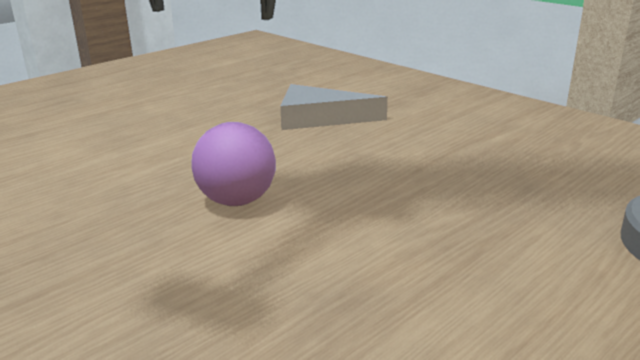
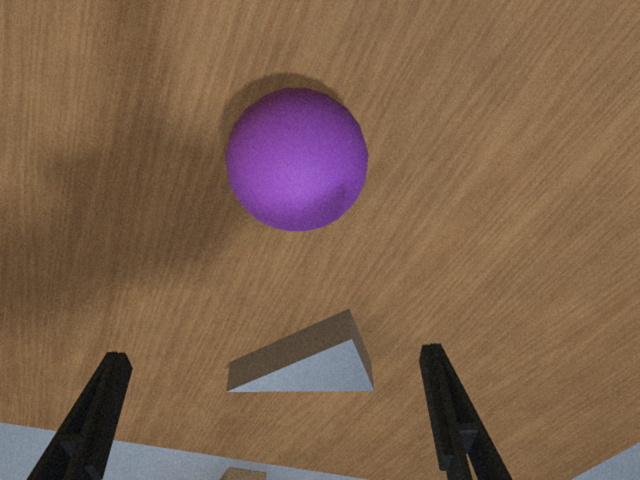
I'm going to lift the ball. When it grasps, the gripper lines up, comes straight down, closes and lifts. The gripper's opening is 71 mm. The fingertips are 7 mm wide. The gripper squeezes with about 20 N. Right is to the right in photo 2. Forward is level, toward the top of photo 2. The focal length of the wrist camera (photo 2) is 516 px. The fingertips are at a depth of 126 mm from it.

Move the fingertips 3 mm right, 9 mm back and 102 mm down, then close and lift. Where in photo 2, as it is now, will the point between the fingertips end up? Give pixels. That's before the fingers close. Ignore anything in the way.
[293, 151]

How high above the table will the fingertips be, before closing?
36 mm

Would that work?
Yes
